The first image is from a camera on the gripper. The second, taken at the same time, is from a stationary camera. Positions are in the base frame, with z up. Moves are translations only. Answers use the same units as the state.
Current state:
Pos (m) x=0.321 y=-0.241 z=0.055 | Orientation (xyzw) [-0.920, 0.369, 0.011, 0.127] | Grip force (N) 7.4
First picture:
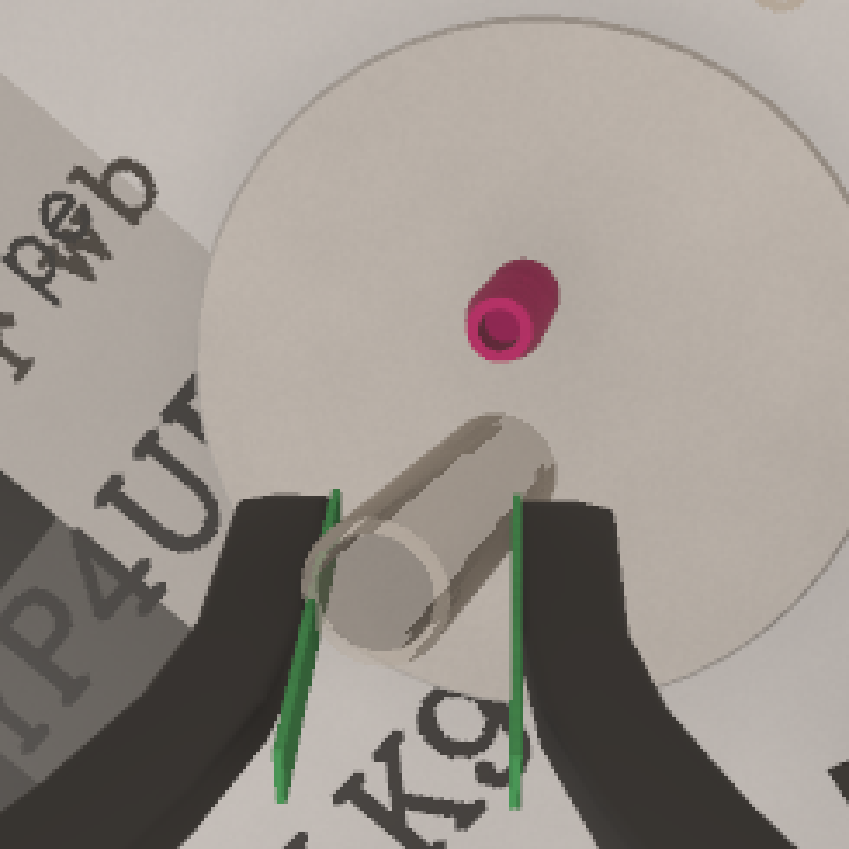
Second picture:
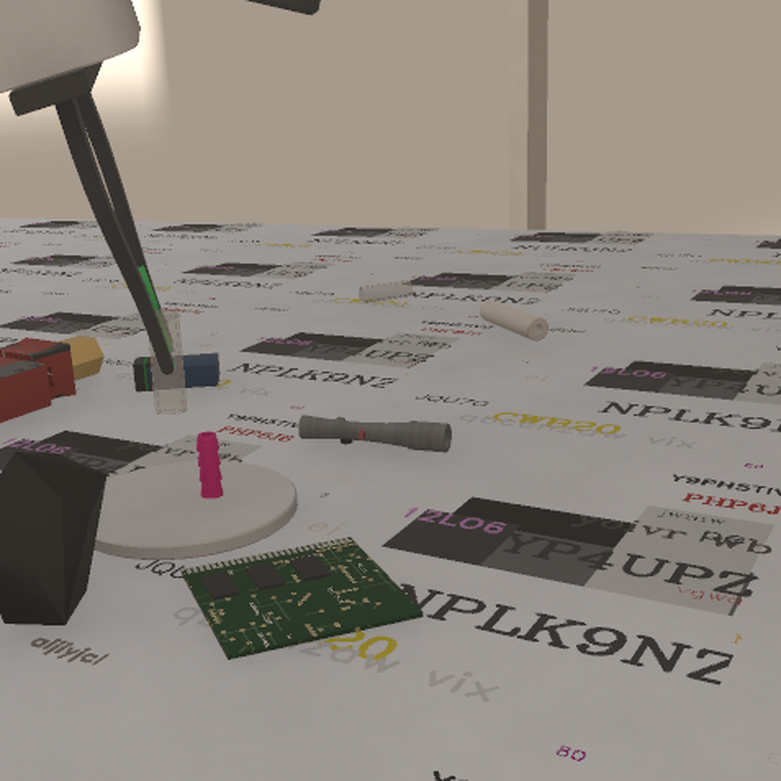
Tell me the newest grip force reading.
7.4 N
